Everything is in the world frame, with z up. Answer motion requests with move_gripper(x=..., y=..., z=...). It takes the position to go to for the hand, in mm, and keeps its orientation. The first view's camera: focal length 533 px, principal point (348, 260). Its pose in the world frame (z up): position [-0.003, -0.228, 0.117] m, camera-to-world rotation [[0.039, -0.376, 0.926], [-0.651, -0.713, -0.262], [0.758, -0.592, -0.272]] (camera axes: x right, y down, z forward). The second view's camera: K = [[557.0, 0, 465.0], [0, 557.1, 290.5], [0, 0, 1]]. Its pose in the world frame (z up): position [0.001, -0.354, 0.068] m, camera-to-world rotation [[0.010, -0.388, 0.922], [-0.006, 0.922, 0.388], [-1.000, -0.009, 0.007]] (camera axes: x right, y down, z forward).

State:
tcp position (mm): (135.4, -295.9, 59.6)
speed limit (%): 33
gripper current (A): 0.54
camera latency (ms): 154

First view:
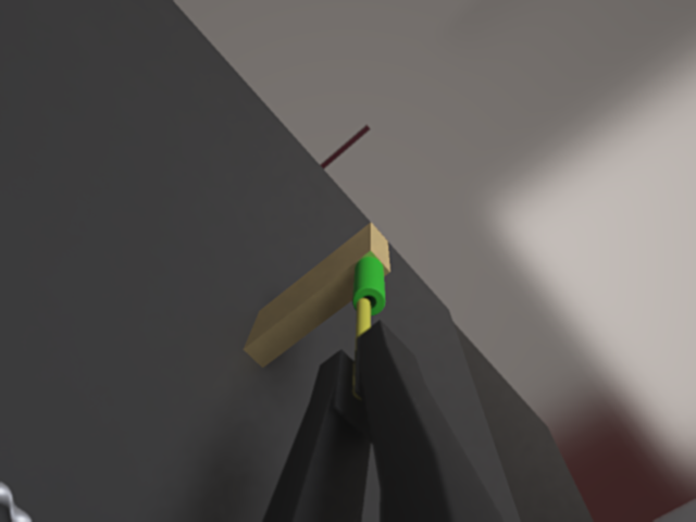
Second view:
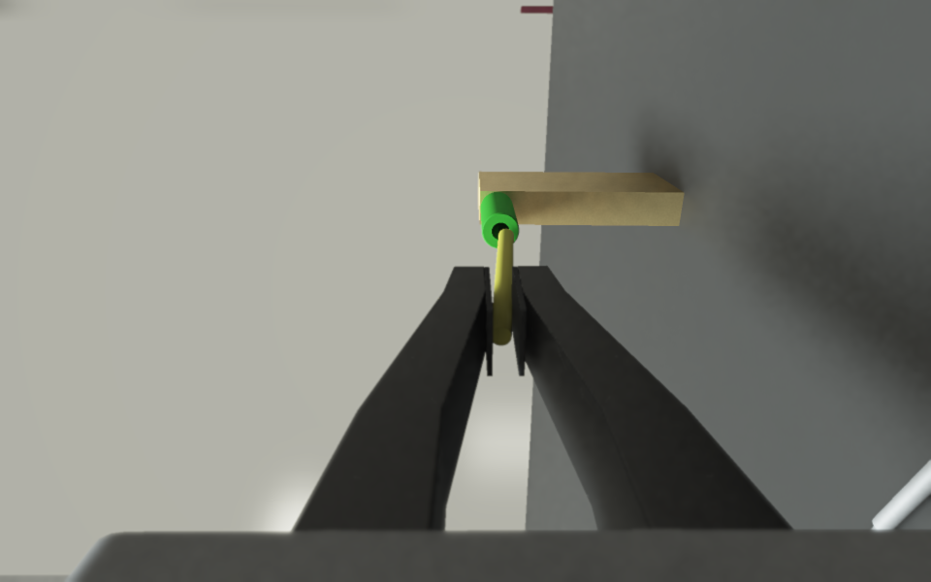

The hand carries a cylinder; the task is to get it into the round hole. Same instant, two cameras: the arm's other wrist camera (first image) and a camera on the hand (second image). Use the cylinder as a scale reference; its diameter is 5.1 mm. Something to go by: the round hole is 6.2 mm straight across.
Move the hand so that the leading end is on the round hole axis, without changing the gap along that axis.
move_gripper(x=135.4, y=-297.0, z=61.5)
